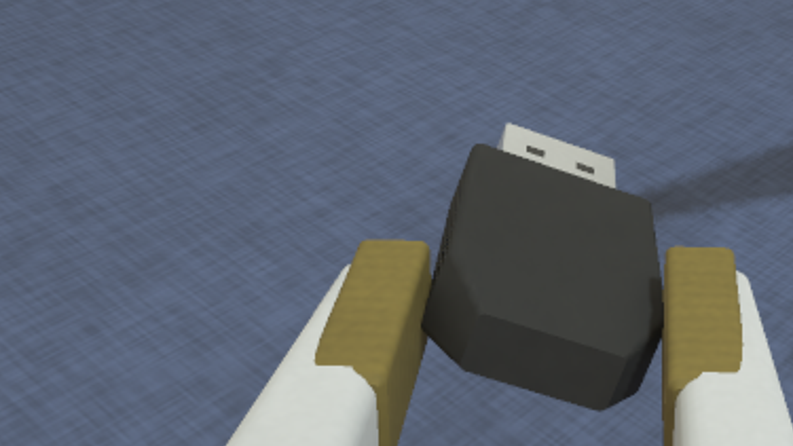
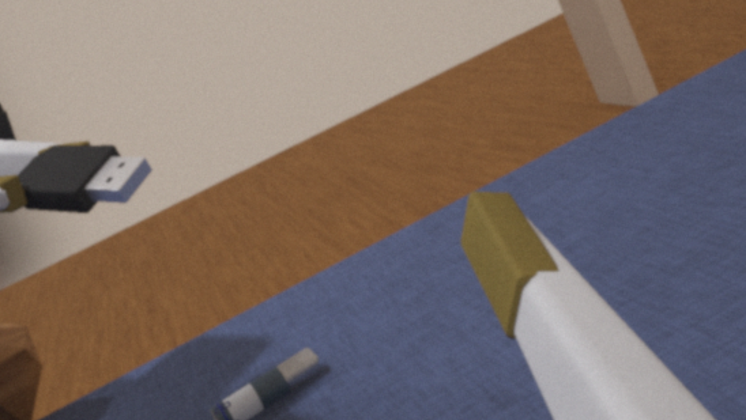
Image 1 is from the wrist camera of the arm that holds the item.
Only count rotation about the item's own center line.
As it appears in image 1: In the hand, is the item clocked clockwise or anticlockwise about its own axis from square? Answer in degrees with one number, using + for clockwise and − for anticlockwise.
20
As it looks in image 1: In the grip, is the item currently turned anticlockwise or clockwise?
Clockwise
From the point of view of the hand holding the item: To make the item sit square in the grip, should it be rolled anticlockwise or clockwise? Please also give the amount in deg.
20 degrees anticlockwise
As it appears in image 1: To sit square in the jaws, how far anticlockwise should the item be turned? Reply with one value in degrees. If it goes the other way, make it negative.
20
